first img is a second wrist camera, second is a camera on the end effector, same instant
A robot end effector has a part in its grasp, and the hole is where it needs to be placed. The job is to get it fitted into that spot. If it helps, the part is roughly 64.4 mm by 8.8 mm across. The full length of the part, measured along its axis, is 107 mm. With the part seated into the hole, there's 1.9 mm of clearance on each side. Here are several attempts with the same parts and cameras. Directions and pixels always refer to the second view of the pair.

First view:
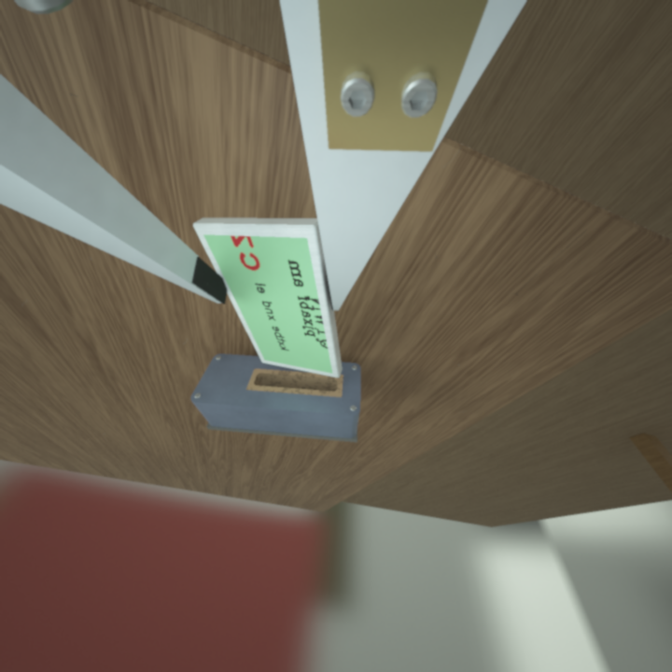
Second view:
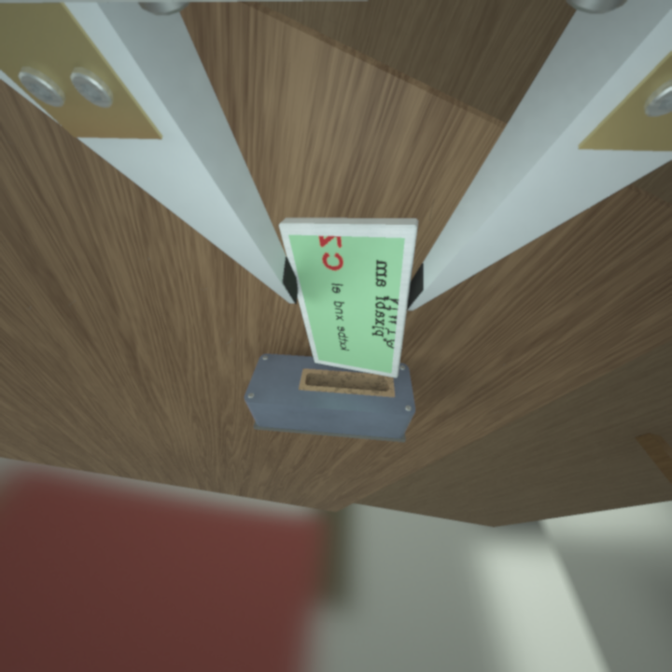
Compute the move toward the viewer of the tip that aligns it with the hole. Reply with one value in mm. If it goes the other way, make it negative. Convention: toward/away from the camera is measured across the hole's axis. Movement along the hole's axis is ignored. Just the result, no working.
1.9

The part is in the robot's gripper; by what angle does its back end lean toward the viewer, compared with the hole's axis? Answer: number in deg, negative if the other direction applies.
0.8

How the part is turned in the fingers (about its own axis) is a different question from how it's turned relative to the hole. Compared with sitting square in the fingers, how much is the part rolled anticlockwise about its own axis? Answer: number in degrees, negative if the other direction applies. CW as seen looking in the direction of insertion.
-12.7

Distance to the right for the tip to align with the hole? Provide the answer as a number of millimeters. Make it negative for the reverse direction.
-5.4

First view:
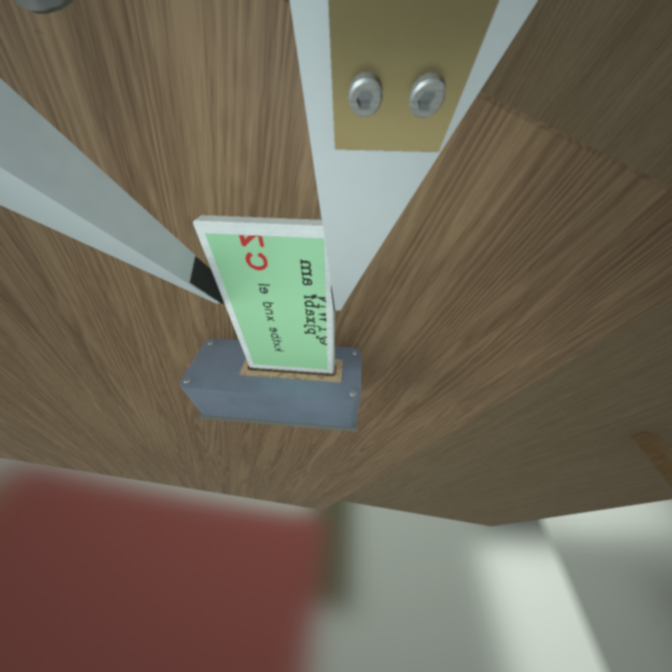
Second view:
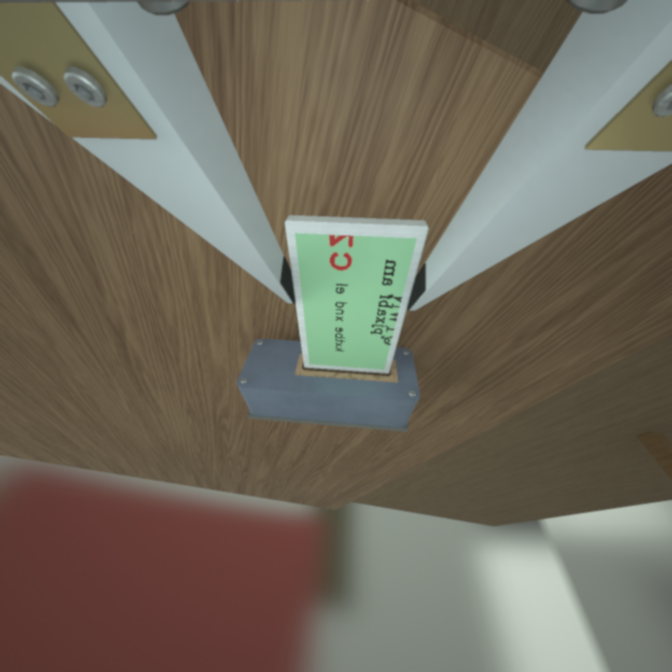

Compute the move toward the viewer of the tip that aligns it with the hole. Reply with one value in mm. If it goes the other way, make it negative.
0.0

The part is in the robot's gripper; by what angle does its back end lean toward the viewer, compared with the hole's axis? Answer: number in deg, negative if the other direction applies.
0.0

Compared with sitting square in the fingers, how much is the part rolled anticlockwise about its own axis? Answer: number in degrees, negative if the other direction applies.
0.0

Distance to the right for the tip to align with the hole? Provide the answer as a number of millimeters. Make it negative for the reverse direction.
0.0

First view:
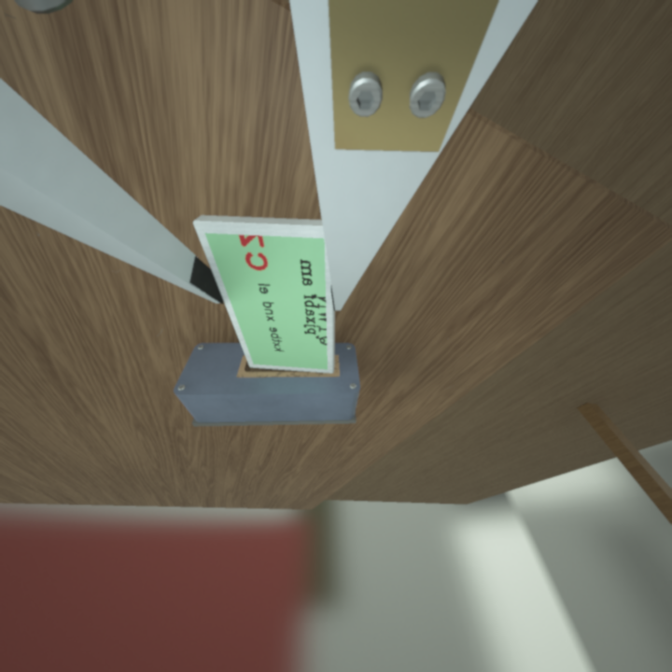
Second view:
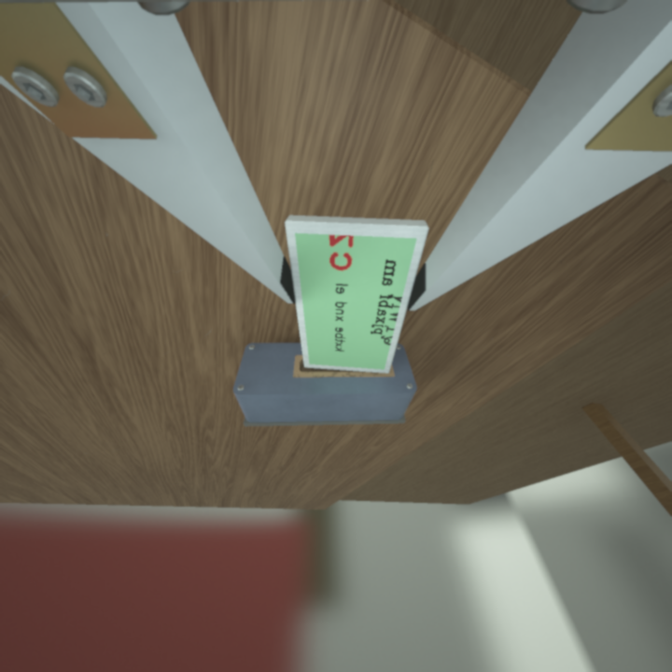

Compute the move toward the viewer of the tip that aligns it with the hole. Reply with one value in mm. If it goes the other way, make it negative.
-1.8

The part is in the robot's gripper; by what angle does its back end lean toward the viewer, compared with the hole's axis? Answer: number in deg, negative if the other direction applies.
0.3

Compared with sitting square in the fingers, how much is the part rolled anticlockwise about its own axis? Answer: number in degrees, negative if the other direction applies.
0.0

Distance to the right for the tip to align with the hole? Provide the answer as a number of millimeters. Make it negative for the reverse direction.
-2.2

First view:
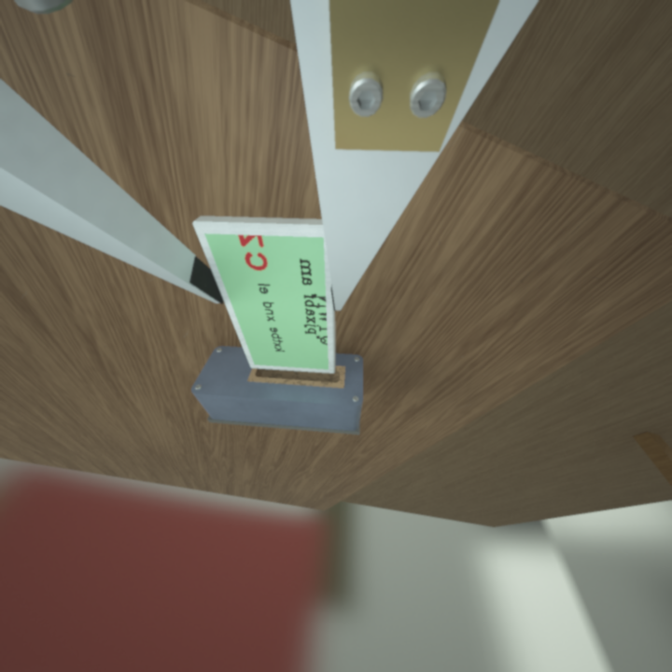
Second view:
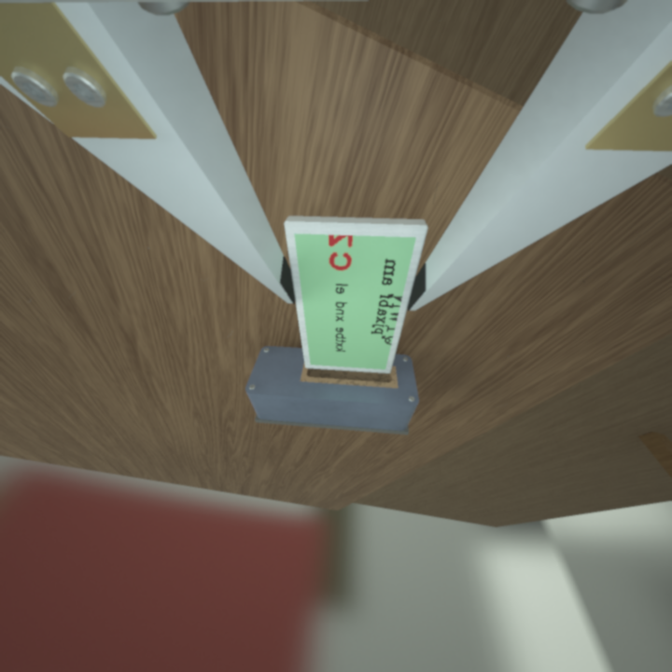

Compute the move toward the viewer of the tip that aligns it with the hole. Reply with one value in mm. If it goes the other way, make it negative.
-2.8

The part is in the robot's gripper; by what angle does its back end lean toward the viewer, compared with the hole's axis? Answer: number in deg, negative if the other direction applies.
-0.1

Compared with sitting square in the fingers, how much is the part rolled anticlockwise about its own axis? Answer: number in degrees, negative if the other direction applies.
0.0

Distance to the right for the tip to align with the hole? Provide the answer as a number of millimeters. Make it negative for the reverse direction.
1.5

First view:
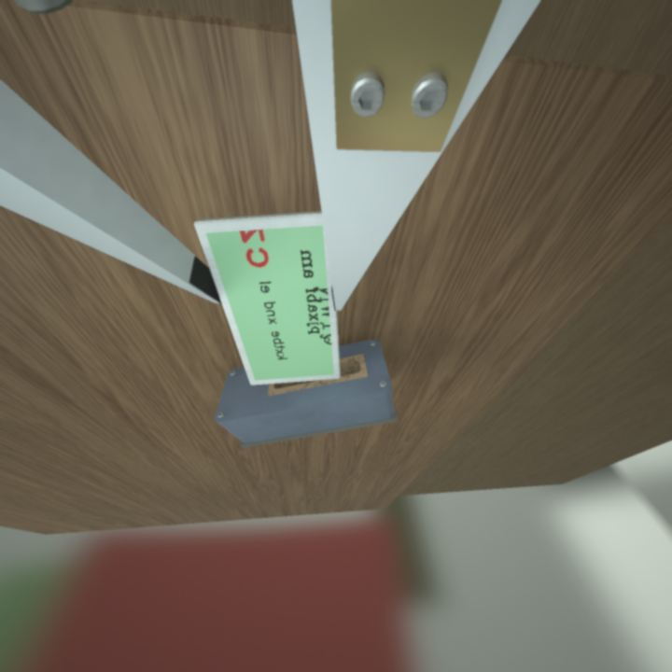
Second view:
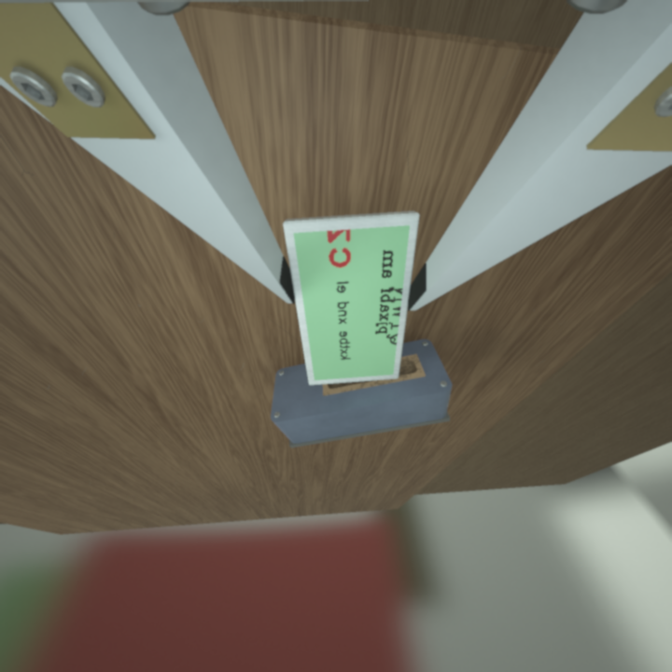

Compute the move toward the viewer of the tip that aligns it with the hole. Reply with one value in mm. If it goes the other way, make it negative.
-5.6

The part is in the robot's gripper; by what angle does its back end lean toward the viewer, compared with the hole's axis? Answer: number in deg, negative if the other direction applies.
-9.8

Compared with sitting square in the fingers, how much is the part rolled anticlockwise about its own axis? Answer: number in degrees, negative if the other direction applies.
7.5

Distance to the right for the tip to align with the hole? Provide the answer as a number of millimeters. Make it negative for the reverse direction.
13.3
